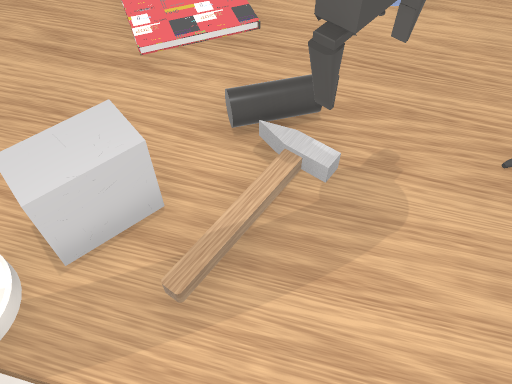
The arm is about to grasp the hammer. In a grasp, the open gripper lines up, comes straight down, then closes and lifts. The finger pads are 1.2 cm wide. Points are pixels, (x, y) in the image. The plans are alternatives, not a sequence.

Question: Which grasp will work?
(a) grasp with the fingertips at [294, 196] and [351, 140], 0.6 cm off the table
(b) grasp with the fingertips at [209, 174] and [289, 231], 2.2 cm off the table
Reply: (a)
